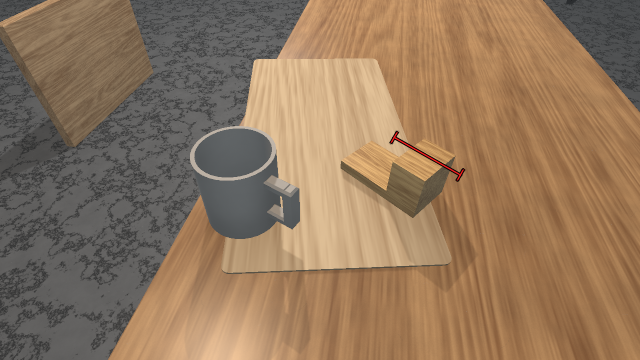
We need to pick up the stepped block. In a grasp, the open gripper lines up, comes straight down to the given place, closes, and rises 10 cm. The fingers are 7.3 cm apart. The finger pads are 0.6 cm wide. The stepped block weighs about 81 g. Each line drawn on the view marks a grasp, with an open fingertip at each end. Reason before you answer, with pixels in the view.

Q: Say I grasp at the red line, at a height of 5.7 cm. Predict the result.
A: Open fingertips: (394, 137) and (460, 174)
Way in: clear.
Between the pads: nothing. They close 0.5 cm short of it.
Answer: The fingers miss it, and close on air.
